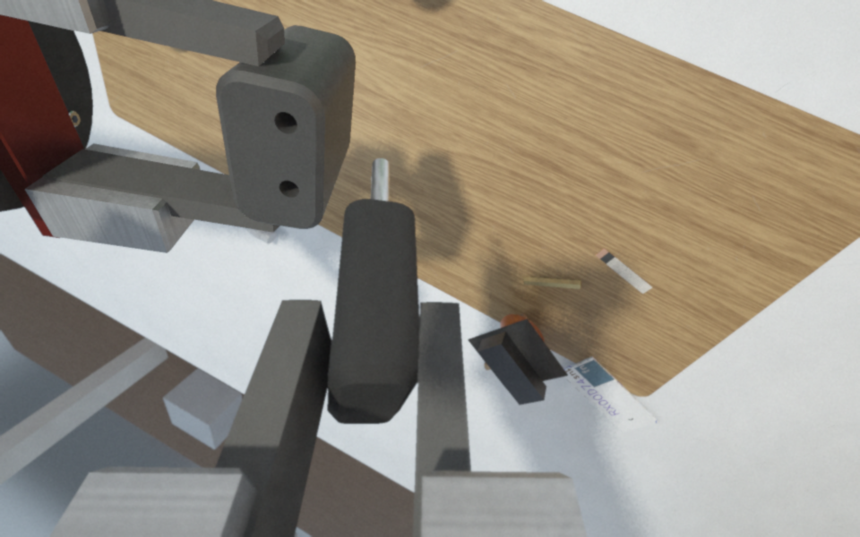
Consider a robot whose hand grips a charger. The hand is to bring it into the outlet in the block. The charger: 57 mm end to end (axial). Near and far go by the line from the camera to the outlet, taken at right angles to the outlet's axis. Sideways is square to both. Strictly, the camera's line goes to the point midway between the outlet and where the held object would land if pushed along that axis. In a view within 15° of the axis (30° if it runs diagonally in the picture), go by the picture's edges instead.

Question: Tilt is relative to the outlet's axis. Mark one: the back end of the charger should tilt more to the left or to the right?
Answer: left
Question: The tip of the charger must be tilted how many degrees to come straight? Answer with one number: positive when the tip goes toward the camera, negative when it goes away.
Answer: -9°
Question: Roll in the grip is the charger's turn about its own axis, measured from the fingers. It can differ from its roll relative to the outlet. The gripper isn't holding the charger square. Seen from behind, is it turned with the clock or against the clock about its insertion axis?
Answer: It's turned with the clock.
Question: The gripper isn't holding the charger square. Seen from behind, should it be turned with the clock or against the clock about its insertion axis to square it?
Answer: It should be turned against the clock.
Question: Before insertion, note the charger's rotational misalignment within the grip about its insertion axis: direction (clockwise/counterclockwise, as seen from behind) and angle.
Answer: Clockwise, 12°
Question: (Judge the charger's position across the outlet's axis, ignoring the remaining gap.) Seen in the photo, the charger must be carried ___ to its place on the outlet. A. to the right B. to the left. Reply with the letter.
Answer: B
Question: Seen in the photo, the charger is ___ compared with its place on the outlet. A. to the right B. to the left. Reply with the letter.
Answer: A
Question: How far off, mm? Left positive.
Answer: -24.1 mm
